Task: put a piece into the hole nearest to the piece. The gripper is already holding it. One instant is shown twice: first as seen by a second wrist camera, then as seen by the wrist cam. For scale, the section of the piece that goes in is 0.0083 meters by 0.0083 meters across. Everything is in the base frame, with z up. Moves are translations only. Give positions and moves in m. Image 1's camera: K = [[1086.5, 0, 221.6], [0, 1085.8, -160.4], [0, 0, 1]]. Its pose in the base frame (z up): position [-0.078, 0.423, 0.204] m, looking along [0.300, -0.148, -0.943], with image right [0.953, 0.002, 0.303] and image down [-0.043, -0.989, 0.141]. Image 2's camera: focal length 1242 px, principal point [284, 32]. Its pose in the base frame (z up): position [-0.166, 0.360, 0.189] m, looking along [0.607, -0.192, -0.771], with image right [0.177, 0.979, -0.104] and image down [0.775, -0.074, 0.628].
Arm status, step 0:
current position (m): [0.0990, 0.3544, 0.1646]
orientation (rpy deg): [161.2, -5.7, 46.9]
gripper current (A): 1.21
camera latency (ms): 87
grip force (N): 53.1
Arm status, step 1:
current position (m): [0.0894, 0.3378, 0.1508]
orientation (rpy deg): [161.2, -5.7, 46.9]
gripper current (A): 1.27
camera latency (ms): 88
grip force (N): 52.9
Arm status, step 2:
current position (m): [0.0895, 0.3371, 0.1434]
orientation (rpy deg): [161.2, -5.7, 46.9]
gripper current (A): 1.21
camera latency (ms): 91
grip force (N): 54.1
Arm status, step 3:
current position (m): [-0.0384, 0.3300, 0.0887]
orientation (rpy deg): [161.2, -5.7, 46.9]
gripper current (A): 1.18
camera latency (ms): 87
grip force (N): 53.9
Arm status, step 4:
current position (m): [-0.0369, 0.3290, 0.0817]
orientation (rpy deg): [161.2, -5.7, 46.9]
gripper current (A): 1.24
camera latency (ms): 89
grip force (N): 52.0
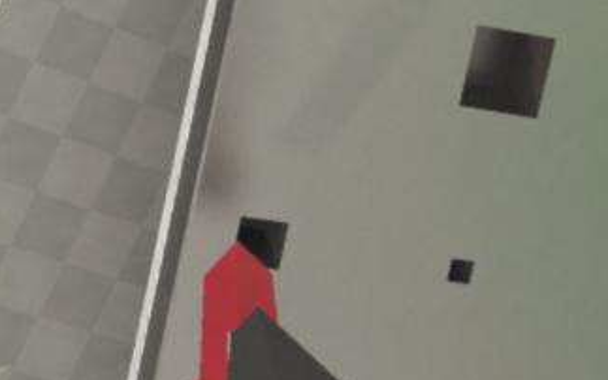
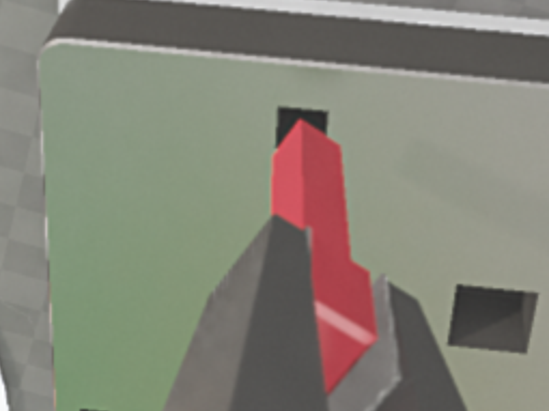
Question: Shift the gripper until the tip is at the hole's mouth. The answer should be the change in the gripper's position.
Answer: [0.0095, -0.0040, -0.0155]
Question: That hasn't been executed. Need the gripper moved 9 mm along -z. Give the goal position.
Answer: [-0.0369, 0.3290, 0.0727]
